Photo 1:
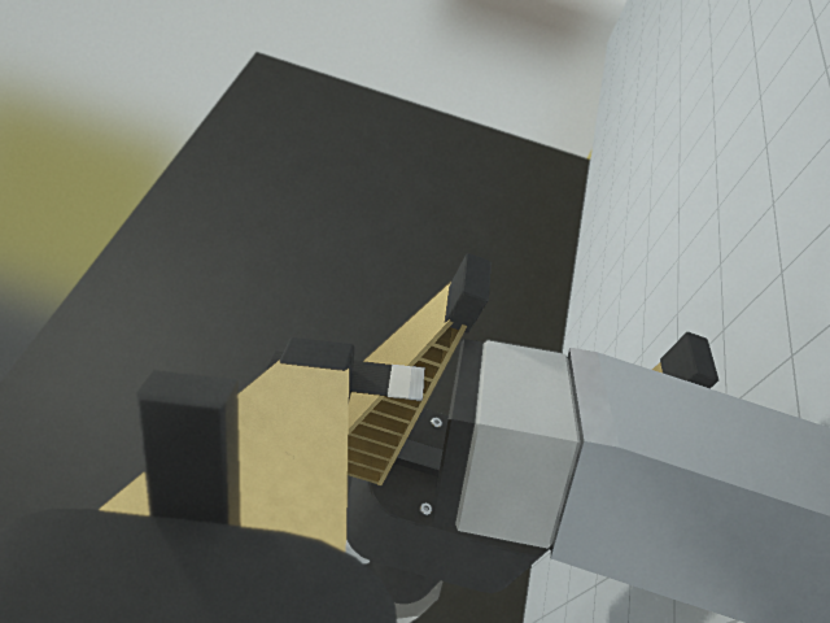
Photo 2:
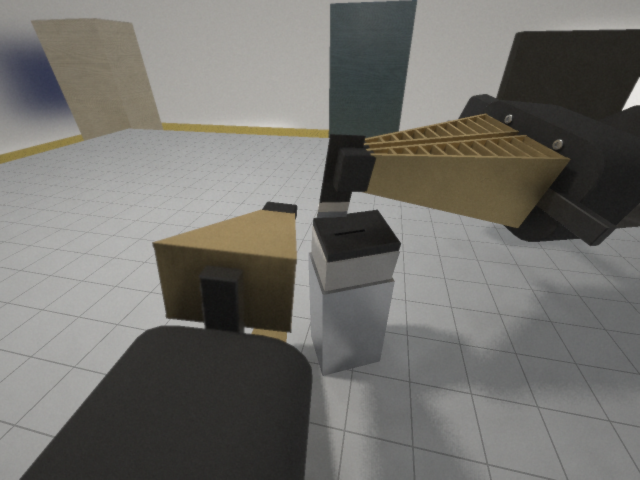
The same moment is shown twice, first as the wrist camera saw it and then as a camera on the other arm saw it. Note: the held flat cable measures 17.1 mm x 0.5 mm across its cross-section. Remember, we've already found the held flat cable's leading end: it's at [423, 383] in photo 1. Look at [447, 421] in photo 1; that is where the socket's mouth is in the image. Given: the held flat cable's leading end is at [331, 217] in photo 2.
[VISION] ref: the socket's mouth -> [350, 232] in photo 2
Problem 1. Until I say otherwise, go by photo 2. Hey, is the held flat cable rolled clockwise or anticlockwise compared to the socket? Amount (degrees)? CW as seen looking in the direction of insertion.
Clockwise, 1 deg

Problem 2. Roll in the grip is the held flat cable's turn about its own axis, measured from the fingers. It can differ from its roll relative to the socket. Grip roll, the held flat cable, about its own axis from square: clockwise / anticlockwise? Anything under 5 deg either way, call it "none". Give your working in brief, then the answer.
Across its leading end, its midline runs from [317, 217] to [345, 216]
Square in the fingers, that would run from [317, 217] to [345, 216]
So it's rolled about 0°
Answer: none

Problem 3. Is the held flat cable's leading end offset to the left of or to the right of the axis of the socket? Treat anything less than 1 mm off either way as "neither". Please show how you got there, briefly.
Leading end at [331, 217], socket at [350, 232]
Gap along the axis ≈ 9.0 mm
Pushed straight in, it lands at [330, 229]
Its miss has a component of 19.8 px to the left
Scale that way ≈ 1.74 px/mm
Offset = 19.8 / 1.74 = 11.4 mm
Answer: Left
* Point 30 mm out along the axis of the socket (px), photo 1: [345, 402]
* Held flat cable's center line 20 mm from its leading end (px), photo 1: [356, 376]
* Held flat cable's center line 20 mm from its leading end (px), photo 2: [337, 185]
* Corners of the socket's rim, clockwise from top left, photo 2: [334, 233], [364, 229], [365, 230], [335, 235]
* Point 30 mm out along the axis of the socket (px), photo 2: [356, 186]
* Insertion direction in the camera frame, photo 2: [-0.04, 0.74, 0.67]
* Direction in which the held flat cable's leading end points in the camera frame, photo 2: [-0.13, 0.74, 0.65]
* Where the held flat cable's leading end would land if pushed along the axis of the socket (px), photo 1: [453, 389]

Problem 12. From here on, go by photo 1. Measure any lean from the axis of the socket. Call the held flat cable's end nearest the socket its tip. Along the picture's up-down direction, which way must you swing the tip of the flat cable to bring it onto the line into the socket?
Downward

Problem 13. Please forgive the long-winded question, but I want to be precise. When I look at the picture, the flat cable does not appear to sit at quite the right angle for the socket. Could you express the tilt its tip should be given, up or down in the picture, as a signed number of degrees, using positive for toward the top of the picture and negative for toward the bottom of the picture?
-4°
